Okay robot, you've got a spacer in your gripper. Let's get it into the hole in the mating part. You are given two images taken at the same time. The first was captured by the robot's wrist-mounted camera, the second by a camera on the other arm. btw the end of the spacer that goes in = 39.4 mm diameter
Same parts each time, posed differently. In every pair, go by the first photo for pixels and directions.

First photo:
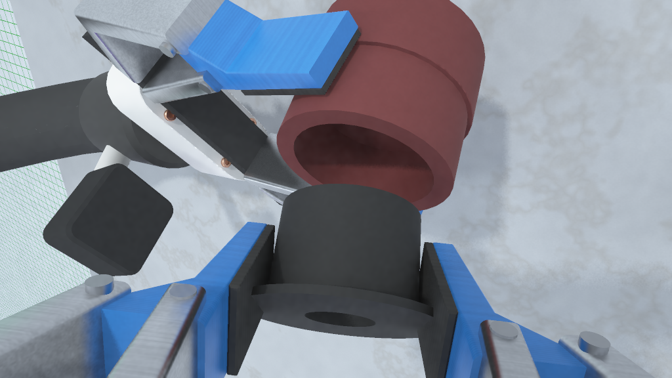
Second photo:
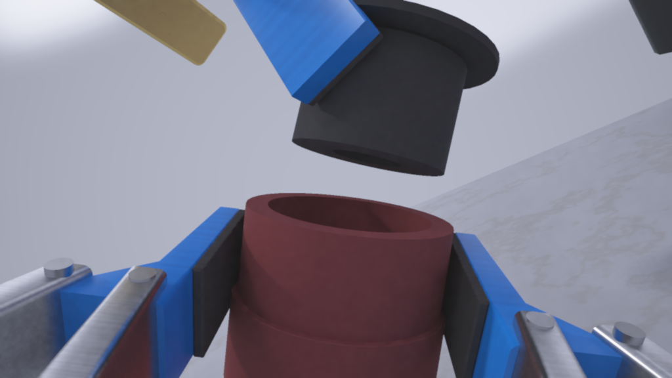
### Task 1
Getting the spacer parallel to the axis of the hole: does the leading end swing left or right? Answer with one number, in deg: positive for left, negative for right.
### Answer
-11
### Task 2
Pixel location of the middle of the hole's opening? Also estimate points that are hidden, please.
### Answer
(361, 168)
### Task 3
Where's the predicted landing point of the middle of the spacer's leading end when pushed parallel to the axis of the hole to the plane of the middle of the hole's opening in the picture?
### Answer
(364, 173)
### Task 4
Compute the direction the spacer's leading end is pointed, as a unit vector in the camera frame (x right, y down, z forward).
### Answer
[0.11, -0.89, 0.44]

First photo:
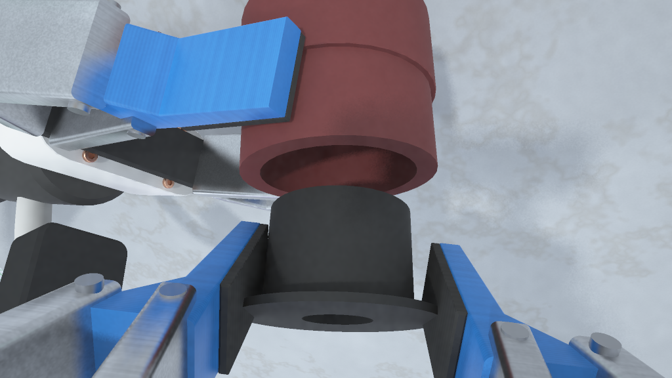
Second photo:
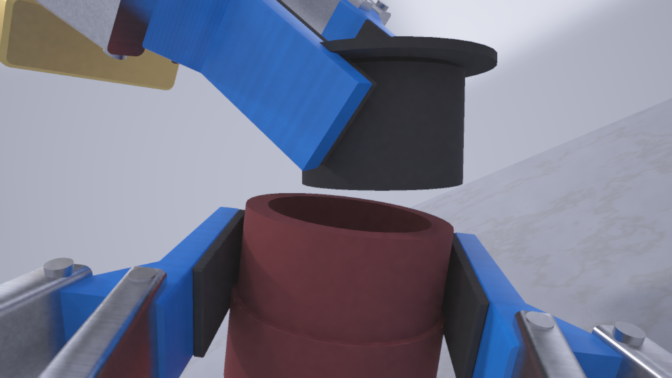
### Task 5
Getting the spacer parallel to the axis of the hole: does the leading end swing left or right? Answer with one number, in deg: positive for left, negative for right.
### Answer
3
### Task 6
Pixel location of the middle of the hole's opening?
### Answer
(338, 175)
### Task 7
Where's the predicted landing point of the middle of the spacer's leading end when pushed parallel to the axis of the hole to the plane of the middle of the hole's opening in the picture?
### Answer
(339, 184)
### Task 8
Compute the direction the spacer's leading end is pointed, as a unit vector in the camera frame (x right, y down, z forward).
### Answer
[0.03, -0.91, 0.42]

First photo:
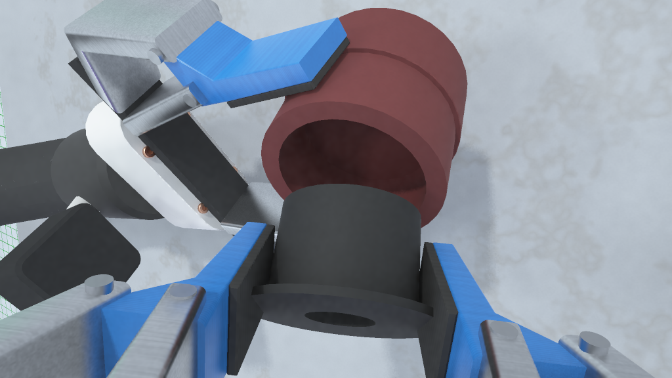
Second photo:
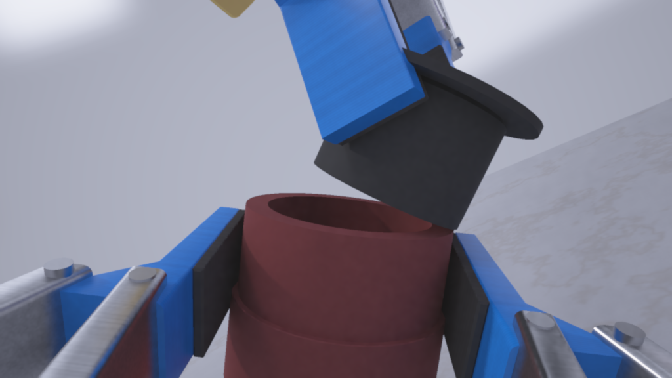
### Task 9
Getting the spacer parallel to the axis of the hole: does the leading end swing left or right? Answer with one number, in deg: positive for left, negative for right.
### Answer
-12
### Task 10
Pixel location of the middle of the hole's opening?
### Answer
(349, 179)
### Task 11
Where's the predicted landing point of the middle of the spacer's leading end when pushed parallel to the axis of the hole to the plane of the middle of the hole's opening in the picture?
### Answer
(356, 200)
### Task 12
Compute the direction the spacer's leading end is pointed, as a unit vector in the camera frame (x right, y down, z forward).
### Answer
[0.11, -0.89, 0.44]

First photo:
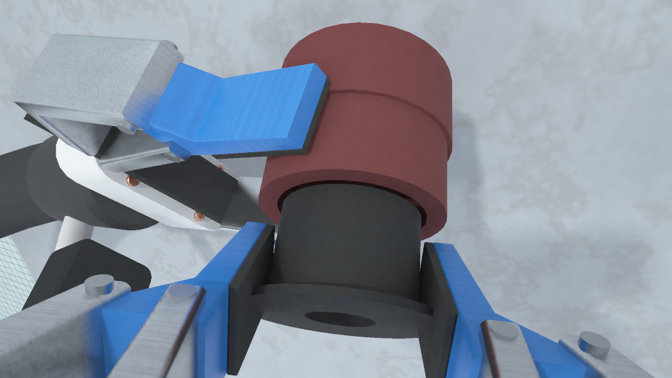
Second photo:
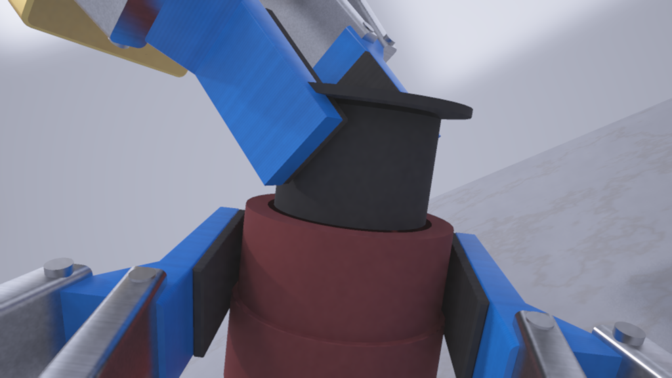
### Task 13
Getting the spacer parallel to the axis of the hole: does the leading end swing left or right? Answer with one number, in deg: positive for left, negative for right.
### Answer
0
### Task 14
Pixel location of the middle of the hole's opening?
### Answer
(351, 215)
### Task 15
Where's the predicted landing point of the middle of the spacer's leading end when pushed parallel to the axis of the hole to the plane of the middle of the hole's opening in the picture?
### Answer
(351, 215)
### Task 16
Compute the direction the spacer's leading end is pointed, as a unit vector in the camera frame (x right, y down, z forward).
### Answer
[0.11, -0.89, 0.44]
